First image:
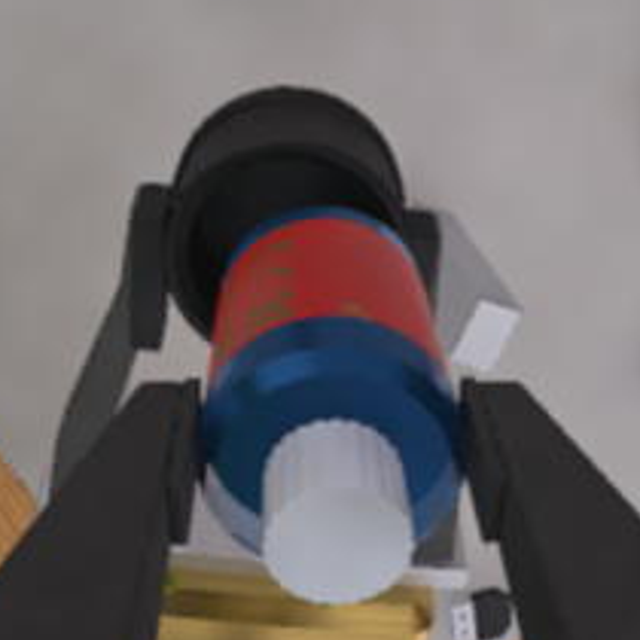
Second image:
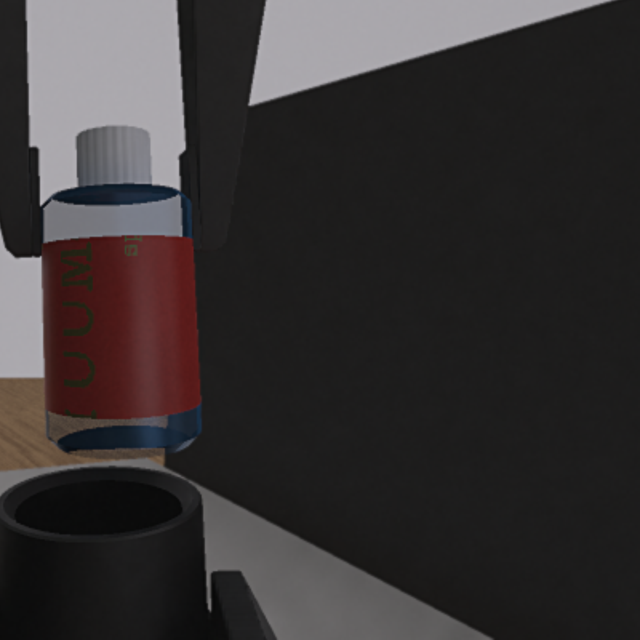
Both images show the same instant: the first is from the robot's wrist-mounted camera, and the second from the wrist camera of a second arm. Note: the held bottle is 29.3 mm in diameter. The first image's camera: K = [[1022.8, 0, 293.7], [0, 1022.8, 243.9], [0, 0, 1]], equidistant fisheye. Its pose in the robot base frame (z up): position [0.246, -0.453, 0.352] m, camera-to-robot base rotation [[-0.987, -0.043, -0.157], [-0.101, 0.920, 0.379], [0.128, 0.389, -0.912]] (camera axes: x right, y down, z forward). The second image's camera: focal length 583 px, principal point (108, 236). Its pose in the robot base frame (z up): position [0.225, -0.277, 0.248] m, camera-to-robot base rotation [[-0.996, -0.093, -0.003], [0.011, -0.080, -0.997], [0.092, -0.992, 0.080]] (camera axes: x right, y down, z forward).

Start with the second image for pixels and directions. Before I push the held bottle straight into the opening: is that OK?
No. Shift the held bottle 5.2 mm to the left and 0.9 mm away from the viewer. Then guide it straight in.
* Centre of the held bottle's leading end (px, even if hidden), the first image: (321, 296)
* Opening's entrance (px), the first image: (286, 260)
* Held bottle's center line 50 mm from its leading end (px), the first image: (334, 495)
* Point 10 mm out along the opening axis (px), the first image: (286, 286)
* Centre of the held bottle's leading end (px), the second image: (123, 440)
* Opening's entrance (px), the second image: (98, 496)
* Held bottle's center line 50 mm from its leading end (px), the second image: (114, 179)
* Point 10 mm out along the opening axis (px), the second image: (96, 441)
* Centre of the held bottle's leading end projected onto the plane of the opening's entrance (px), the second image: (125, 496)
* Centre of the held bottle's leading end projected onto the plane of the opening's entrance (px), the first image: (319, 269)

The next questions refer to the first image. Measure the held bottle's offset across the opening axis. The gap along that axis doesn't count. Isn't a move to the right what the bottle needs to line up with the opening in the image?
No

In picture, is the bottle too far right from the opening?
Yes

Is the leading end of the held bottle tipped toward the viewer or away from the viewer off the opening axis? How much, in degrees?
0°
